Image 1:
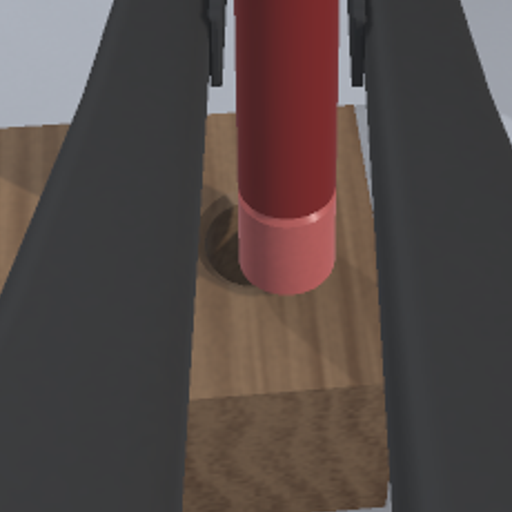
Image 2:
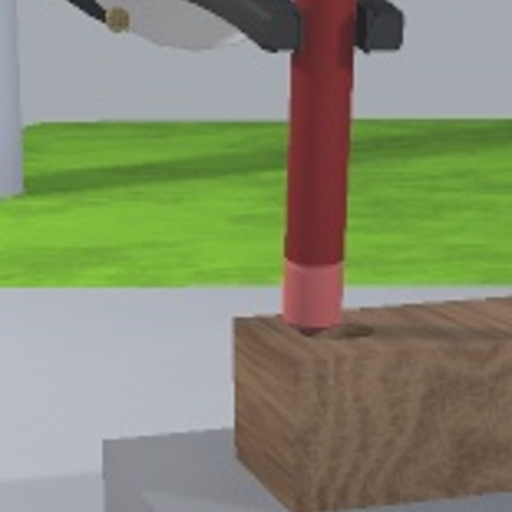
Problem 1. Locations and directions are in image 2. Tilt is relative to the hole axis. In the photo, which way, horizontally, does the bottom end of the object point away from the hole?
Left

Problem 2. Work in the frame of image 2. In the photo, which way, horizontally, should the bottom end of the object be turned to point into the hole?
Right

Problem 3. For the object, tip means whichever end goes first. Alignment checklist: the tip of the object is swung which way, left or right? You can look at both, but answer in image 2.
left

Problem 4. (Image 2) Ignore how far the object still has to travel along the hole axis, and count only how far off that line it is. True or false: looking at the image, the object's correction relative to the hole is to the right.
True

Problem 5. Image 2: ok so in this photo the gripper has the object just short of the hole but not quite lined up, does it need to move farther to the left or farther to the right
farther to the right

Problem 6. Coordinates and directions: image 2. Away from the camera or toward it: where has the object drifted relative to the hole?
Away from it

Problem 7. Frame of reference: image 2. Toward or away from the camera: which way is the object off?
Away from the camera

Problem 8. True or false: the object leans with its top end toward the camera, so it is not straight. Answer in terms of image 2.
True
